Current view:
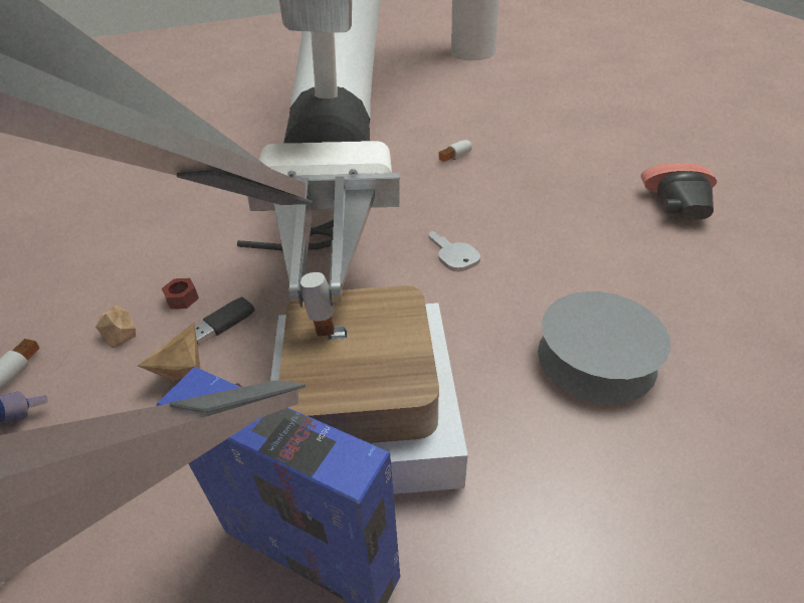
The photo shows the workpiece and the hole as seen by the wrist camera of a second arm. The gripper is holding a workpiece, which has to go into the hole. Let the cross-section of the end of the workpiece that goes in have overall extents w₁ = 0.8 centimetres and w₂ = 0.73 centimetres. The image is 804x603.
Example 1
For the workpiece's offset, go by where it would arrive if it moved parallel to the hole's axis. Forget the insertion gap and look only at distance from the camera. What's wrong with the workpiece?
Too far from the camera.

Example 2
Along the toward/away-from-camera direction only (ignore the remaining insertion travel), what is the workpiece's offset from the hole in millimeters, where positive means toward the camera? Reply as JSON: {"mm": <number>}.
{"mm": -2.5}

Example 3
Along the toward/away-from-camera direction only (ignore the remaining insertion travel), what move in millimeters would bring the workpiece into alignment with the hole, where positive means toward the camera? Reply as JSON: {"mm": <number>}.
{"mm": 2.5}

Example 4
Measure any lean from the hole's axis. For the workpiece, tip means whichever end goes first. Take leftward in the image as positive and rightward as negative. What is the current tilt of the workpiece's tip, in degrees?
-4°

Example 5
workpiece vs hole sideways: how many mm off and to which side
5.2 mm, left
